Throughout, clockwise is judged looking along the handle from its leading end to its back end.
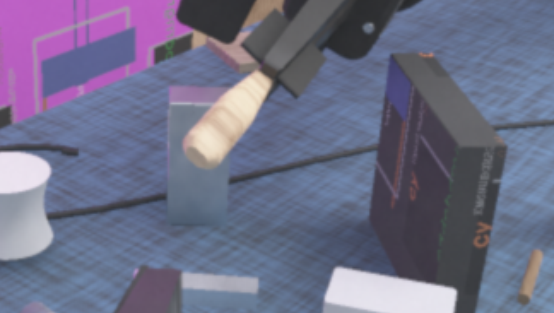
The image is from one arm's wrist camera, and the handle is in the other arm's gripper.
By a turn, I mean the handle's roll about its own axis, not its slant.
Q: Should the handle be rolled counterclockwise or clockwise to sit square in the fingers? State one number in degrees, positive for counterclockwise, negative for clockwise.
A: 15
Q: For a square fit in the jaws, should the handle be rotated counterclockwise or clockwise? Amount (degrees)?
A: 15° counterclockwise
